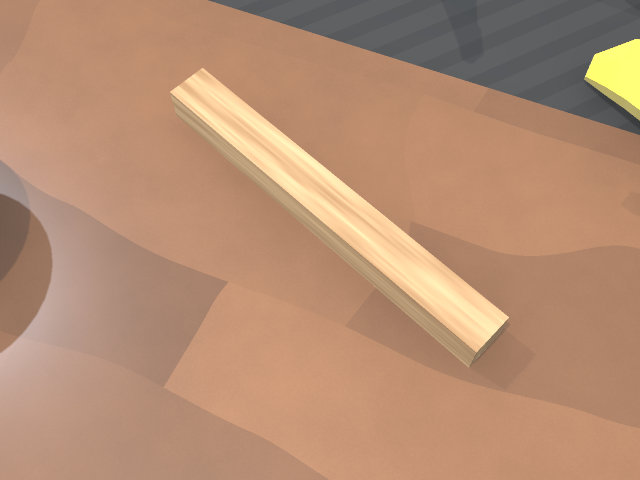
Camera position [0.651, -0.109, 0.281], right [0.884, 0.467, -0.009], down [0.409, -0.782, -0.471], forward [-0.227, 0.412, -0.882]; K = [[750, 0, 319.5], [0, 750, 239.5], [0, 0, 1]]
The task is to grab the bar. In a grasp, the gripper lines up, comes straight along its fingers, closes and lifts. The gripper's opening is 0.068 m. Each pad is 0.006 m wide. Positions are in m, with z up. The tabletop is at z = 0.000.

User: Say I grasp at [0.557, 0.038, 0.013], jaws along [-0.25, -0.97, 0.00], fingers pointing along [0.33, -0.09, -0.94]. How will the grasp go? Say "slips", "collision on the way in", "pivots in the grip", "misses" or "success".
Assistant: success
